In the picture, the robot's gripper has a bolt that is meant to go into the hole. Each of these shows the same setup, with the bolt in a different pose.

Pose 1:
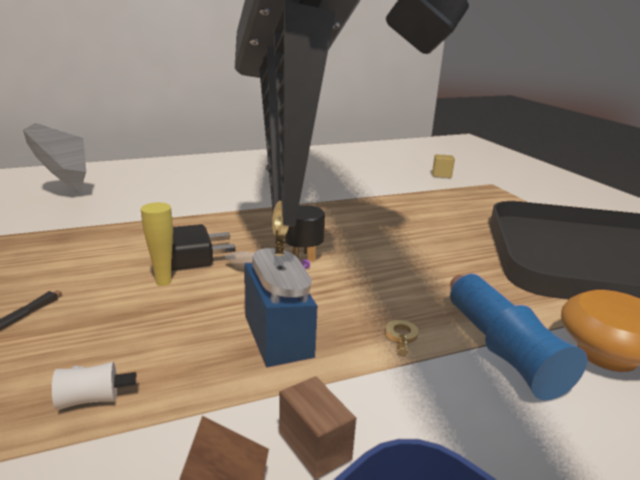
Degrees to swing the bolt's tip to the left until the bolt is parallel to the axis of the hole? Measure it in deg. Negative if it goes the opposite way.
6.2
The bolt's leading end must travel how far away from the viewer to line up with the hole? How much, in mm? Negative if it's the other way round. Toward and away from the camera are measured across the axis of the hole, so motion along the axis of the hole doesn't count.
1
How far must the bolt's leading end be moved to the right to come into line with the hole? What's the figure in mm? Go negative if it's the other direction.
2
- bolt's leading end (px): (279,255)
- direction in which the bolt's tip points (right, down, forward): [-0.04, 0.99, -0.13]

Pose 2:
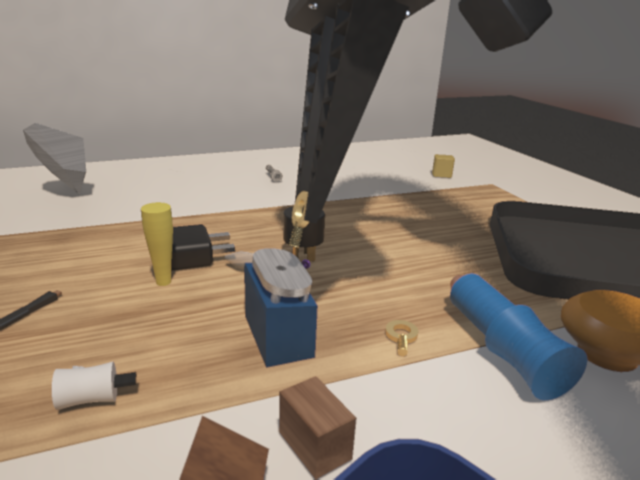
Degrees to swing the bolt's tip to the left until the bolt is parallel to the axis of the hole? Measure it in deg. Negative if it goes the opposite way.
-4.8
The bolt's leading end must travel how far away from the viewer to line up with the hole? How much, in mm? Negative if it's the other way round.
1
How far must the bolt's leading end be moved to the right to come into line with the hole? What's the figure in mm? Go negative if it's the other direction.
-5
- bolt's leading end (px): (293,246)
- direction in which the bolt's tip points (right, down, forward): [-0.24, 0.97, 0.06]

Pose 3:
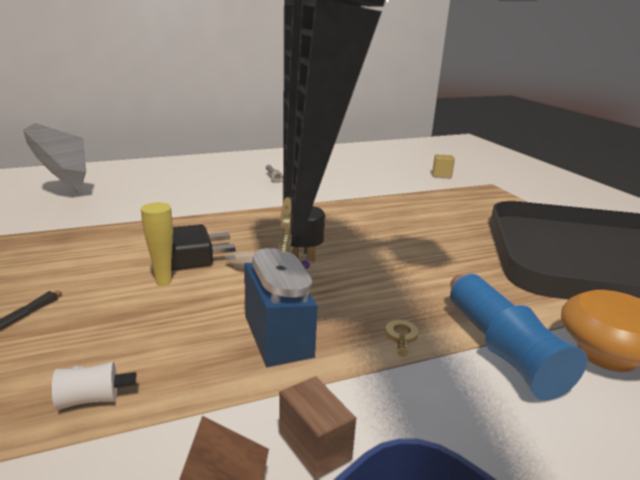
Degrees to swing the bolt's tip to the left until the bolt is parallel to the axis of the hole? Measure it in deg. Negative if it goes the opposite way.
-0.3
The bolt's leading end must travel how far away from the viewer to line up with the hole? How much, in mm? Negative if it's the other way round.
0
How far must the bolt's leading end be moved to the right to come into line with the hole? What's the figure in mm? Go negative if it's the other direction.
0
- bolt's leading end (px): (283,250)
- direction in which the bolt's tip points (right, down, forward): [-0.18, 0.91, 0.38]

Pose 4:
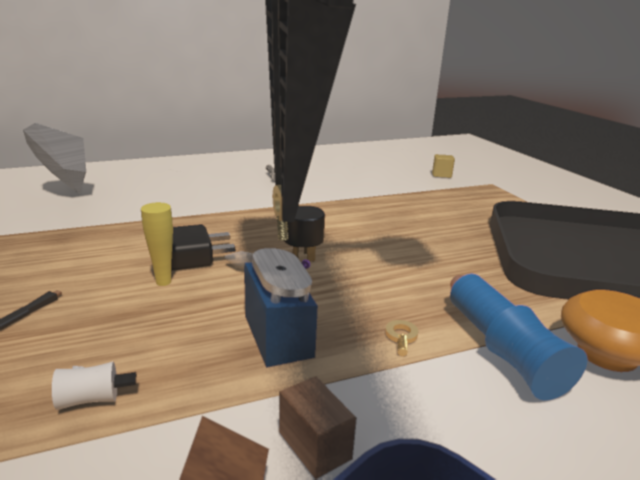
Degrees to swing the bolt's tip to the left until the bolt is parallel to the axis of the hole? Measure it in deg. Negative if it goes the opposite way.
12.7
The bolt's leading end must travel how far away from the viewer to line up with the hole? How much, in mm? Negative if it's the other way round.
-6
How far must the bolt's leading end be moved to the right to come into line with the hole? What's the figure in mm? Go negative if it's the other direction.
1
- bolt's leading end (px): (283,239)
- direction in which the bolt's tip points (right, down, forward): [0.05, 0.97, 0.23]

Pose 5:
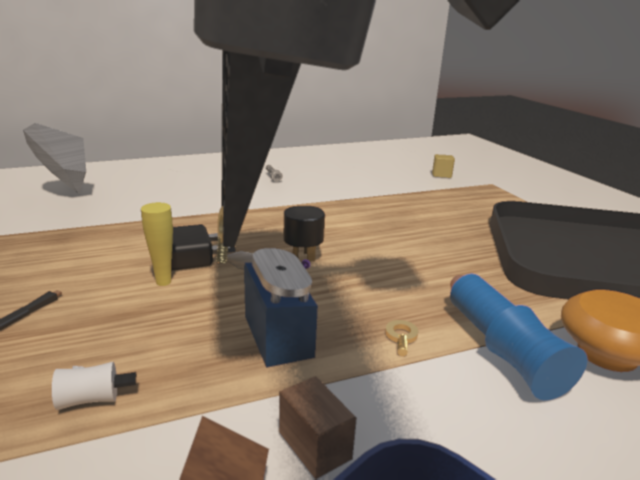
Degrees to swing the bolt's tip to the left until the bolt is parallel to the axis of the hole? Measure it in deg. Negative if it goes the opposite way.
2.4
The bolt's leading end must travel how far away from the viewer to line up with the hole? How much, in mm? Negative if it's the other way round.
3
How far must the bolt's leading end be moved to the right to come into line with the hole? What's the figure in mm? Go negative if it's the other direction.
33
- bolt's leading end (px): (221,261)
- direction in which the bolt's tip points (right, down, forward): [-0.11, 0.98, 0.18]

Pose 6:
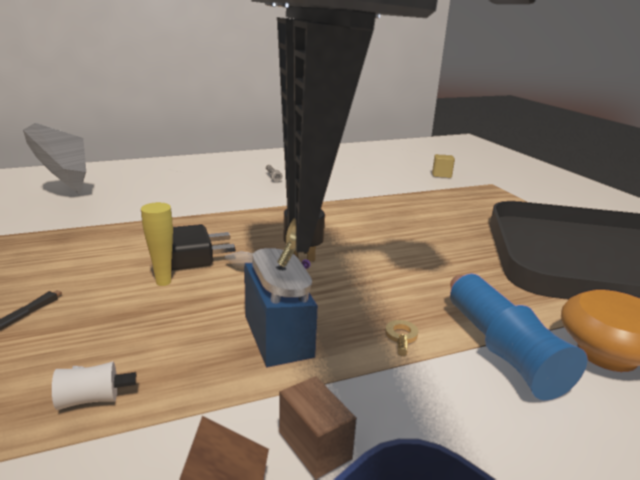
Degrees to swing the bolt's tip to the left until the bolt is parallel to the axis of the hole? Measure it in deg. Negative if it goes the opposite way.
-18.2
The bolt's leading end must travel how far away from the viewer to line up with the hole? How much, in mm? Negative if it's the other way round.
3
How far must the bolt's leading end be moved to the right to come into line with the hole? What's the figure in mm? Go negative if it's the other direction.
0
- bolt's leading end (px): (281,263)
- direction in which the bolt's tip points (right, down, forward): [-0.47, 0.84, 0.28]

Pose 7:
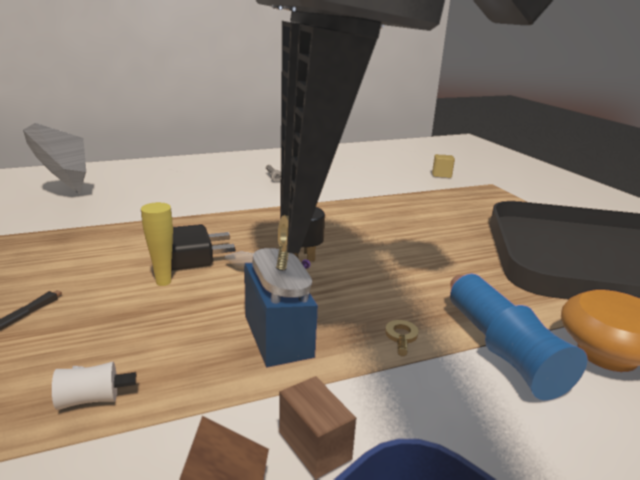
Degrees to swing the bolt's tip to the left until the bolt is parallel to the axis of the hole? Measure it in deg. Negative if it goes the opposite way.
0.0
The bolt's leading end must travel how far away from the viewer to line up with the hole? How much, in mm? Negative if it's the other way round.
0
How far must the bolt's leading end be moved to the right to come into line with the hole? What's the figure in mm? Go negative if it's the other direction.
0
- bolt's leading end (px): (281,267)
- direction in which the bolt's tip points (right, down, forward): [-0.17, 0.91, 0.38]

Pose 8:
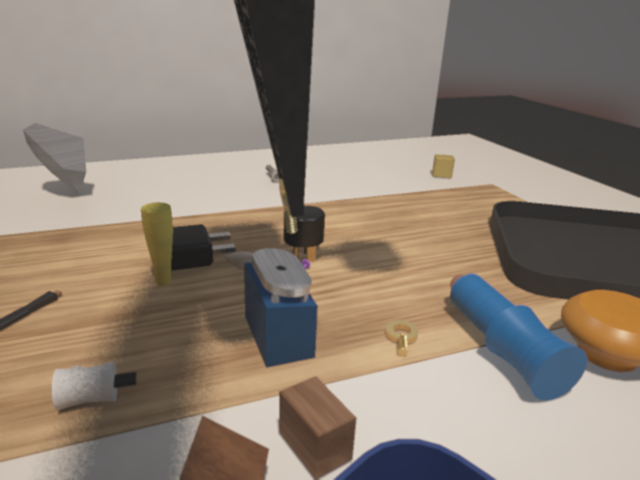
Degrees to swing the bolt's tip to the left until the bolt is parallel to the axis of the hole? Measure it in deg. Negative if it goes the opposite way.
14.2
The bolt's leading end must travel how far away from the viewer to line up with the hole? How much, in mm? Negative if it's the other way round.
2
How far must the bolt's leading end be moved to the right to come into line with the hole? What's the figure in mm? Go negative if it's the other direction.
-3
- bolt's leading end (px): (292,230)
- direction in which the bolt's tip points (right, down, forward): [0.08, 0.85, 0.52]
